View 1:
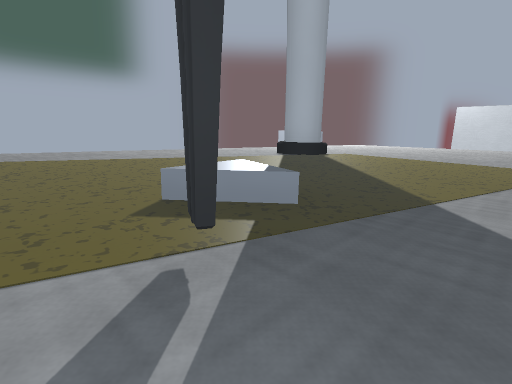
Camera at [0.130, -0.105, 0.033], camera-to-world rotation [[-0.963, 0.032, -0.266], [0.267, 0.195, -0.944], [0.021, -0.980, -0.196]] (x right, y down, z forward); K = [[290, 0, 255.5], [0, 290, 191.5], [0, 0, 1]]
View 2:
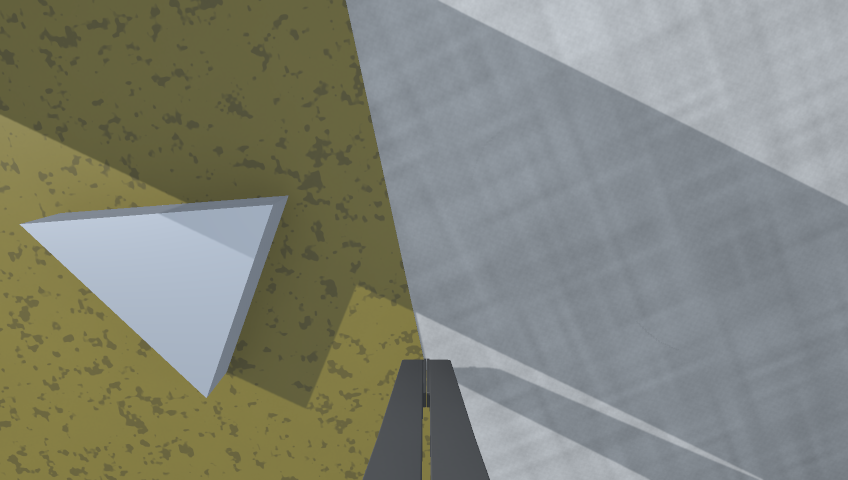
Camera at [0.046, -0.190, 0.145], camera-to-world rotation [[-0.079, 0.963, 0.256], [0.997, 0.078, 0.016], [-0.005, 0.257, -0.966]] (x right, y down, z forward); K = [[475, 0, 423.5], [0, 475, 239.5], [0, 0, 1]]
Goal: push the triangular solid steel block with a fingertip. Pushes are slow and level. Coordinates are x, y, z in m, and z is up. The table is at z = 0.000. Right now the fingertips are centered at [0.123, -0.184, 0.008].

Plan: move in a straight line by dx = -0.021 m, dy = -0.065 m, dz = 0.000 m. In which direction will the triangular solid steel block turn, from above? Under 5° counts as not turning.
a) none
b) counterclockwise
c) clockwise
a

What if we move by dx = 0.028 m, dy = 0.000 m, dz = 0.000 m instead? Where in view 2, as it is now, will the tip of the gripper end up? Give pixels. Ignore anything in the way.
[419, 438]

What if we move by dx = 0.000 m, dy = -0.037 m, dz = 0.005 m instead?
[306, 364]

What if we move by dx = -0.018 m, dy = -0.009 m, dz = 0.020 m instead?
[397, 340]

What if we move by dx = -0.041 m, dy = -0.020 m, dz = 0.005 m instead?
[367, 242]
